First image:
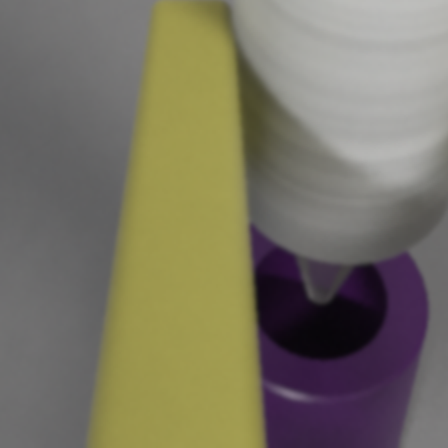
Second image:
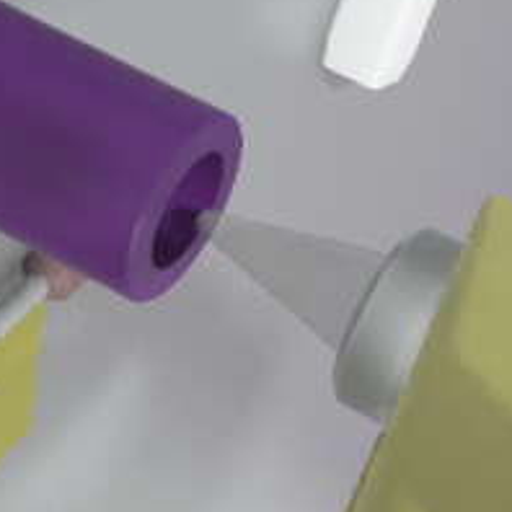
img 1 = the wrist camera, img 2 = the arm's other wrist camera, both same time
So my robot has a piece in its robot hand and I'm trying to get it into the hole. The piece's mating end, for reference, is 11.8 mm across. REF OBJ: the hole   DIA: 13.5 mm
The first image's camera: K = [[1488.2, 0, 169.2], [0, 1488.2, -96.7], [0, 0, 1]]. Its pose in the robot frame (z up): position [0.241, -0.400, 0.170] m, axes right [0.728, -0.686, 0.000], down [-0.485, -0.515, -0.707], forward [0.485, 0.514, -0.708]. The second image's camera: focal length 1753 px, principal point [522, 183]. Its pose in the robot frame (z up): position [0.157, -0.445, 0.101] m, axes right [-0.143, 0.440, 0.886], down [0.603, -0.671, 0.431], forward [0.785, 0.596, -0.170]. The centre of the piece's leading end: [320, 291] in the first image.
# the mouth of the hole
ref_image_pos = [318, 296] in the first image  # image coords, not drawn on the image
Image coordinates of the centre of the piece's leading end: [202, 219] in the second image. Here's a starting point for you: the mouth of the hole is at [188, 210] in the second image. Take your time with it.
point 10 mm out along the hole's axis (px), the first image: [326, 239]
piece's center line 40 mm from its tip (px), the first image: [361, 22]
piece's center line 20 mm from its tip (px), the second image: [373, 308]
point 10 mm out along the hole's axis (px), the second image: [273, 253]
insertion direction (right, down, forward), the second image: [-0.89, -0.43, 0.17]
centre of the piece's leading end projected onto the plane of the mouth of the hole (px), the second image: [185, 211]
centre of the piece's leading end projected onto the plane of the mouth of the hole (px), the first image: [318, 302]
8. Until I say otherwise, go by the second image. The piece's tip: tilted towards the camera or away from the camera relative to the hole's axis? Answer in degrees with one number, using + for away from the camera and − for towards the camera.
0
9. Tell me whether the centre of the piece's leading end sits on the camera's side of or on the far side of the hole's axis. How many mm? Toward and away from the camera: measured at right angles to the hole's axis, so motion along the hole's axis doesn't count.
camera's side, 1 mm
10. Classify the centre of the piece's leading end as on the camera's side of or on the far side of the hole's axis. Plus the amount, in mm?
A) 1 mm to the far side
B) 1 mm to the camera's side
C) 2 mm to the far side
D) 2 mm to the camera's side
B
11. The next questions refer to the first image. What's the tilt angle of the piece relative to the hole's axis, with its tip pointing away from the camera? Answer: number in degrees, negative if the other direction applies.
1
